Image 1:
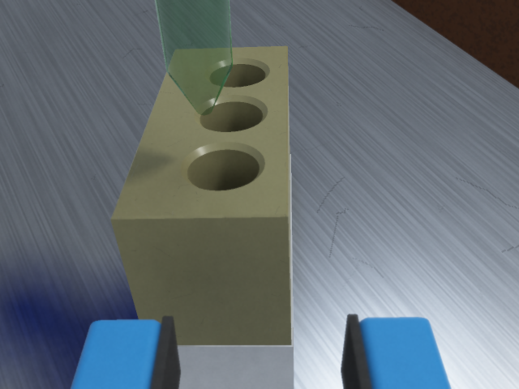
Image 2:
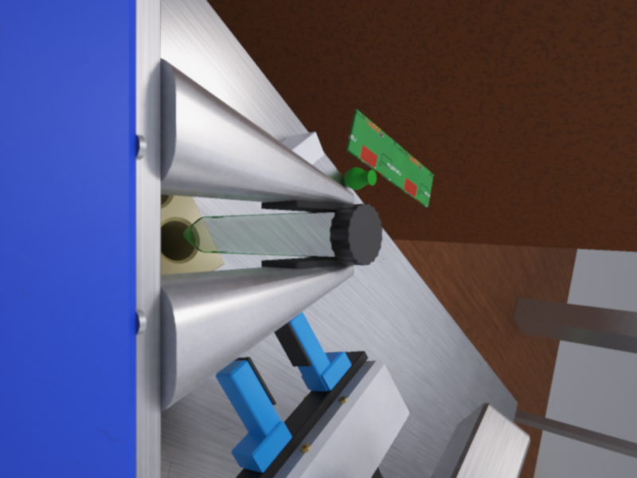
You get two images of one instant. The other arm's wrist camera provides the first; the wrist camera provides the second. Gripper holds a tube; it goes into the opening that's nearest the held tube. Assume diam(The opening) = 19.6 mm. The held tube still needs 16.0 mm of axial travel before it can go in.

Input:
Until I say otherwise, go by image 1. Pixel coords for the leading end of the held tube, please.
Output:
(204, 110)

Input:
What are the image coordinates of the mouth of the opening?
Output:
(222, 164)

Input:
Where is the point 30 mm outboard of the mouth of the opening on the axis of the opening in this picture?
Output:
(211, 60)

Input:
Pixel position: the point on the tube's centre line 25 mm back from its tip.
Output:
(194, 23)

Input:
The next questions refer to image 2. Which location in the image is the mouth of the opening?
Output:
(178, 240)

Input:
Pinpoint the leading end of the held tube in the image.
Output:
(186, 234)

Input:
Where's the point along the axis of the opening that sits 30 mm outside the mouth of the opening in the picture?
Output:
(209, 229)

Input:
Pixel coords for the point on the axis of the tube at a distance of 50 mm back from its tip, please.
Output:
(264, 234)

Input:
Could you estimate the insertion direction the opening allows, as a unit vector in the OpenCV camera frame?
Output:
[-0.69, 0.17, 0.71]

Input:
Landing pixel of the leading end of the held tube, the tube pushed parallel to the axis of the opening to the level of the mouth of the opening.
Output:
(170, 240)

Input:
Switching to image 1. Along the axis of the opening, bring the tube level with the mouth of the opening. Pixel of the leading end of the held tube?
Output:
(210, 162)

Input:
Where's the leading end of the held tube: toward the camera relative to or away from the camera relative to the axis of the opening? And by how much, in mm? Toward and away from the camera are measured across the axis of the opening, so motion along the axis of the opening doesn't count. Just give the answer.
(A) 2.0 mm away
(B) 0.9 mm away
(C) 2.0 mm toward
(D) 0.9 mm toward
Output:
A

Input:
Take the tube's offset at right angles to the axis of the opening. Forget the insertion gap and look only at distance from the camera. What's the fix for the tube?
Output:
Move it toward the camera.

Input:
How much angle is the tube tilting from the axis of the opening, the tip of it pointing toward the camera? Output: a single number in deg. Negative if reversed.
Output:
-11.9
